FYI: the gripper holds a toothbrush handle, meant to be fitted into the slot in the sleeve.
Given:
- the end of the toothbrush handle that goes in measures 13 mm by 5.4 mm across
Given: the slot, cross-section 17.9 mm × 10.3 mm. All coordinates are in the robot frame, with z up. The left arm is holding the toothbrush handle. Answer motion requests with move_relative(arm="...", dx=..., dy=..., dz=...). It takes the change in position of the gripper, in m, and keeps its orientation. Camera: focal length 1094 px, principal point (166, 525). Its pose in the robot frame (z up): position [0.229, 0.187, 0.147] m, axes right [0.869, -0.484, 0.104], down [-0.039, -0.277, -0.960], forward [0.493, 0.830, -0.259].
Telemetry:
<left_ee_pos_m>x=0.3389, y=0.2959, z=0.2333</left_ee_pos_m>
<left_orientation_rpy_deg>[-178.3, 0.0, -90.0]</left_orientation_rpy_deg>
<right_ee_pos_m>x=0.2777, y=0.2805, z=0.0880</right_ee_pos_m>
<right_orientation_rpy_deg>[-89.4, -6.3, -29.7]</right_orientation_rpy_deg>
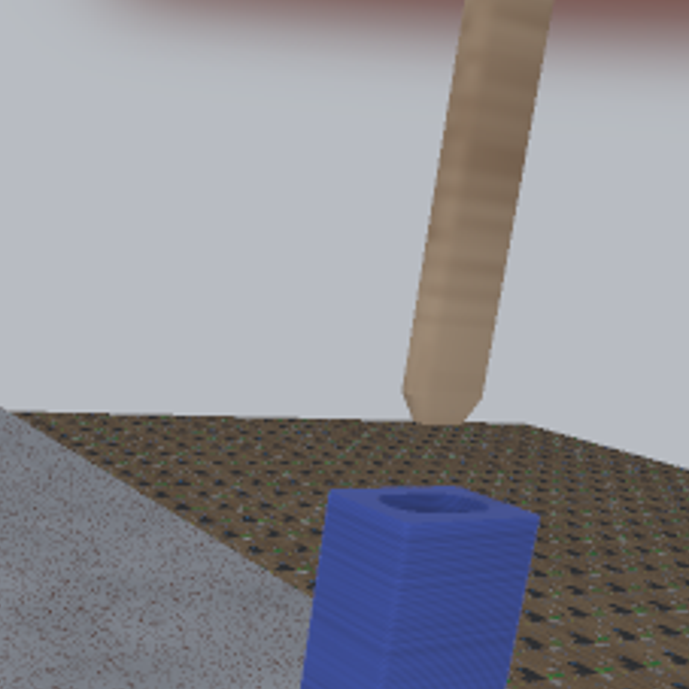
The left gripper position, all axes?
x=0.3389, y=0.2959, z=0.2333
